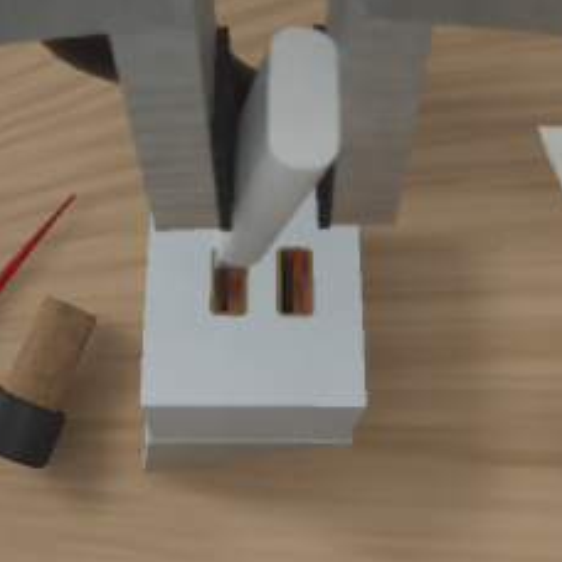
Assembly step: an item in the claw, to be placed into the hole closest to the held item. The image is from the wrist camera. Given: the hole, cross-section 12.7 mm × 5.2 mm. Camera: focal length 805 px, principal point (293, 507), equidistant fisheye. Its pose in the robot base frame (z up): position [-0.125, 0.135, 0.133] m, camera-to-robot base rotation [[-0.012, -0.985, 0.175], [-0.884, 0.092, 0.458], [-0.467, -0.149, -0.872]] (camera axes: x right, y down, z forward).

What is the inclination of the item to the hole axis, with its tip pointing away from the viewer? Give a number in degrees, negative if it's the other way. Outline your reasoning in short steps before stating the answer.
Tip at (229, 234)
50 mm back along its center line: (295, 109)
If it were straight, that would be at (234, 28)
The difference has a component of 70.1 px toward the viewer
At about 6.42 px/mm, that's 70.1 / 6.42 = 10.9 mm
Its rear end leans asin(10.9 / 50) = 13° that way, so its tip points away from the viewer
Final answer: 13
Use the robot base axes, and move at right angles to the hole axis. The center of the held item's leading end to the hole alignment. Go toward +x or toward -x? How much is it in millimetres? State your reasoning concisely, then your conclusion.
Move to the right ≈ 0.0 mm, along [0.01, -0.84, -0.54]
Move away from the viewer ≈ -2.6 mm, along [1.00, 0.00, 0.00]
x: 0.0 × 0.01 + -2.6 × 1.0 = -2.6 mm
Final answer: -x, 2.6 mm
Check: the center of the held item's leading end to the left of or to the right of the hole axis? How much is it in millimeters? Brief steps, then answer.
Tip at (229, 234), hole at (229, 280)
Gap along the axis ≈ 12.2 mm
Pushed straight in, it lands at (229, 267)
Its miss has a component of 0.3 px to the left
Scale that way ≈ 5.53 px/mm
Offset = 0.3 / 5.53 = 0.1 mm
Final answer: left, 0.1 mm
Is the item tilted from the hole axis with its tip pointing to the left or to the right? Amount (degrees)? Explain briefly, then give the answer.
Tip at (229, 234)
50 mm back along its center line: (295, 109)
If it were straight, that would be at (234, 28)
The difference has a component of 62.4 px to the right
At about 8.99 px/mm, that's 62.4 / 8.99 = 6.9 mm
Its rear end leans asin(6.9 / 50) = 8° that way, so its tip points to the left
Final answer: left, 8°
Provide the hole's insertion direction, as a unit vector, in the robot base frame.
[0.00, 0.54, -0.84]
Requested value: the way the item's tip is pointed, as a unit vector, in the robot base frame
[0.22, 0.64, -0.74]
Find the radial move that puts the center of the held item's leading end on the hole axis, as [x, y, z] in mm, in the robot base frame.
[-2.6, -0.1, 0.0]
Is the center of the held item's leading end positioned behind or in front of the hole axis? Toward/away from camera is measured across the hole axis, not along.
behind
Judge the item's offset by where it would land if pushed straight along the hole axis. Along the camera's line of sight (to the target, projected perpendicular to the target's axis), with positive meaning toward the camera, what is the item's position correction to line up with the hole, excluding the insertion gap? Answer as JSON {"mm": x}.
{"mm": 2.6}
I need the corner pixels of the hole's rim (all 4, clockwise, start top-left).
(215, 249), (244, 249), (243, 312), (214, 311)
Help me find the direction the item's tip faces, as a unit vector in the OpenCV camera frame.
[-0.22, -0.05, 0.97]
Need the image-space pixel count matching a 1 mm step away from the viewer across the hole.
4.9
